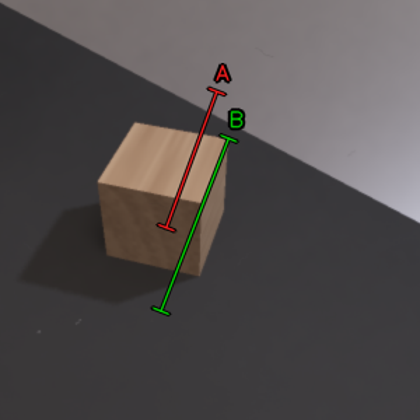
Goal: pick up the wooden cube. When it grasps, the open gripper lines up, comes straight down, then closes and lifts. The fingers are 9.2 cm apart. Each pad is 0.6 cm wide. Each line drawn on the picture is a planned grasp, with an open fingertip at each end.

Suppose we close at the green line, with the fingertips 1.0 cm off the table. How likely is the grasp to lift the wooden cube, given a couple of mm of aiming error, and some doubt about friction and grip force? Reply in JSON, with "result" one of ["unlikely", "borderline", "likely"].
{"result": "likely"}
